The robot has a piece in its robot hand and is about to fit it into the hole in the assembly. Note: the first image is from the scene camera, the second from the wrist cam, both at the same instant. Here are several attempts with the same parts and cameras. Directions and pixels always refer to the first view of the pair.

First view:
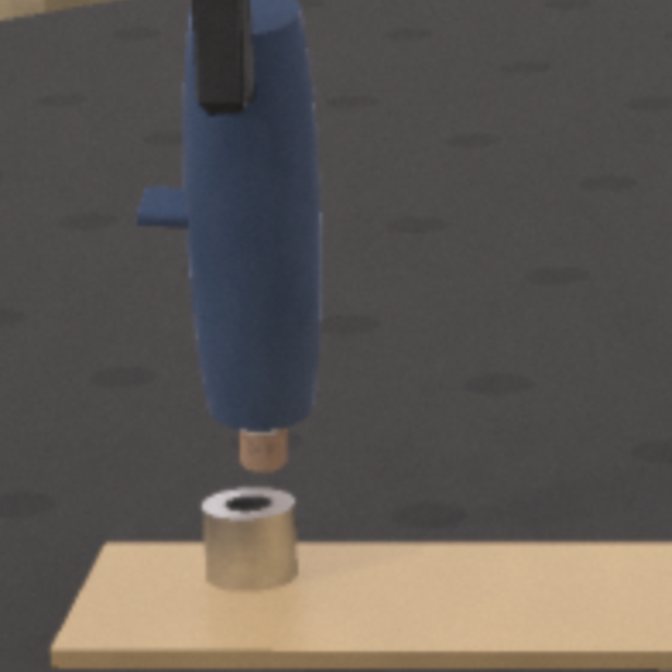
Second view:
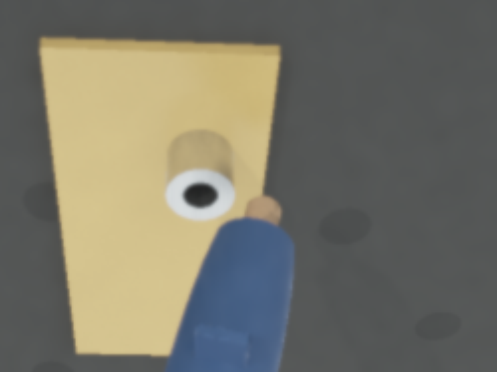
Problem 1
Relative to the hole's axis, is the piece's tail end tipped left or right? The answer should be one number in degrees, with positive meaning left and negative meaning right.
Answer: -0.3
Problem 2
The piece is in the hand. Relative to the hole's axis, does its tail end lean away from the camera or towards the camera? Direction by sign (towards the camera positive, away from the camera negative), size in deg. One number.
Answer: 13.3
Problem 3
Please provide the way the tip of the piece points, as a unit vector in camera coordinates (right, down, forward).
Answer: [0.02, 0.92, 0.40]

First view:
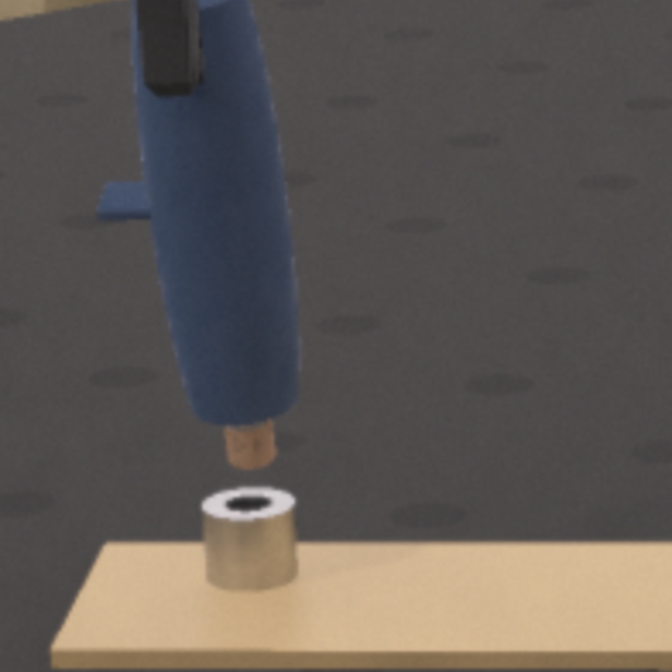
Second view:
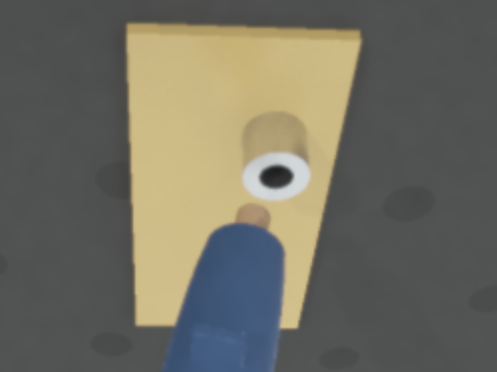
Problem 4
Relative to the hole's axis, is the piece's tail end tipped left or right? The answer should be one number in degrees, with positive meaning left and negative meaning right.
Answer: 4.4
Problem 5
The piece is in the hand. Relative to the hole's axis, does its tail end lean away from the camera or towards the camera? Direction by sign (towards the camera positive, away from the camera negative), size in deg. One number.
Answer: 11.1
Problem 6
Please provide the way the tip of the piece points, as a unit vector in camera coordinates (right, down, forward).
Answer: [0.11, 0.92, 0.37]
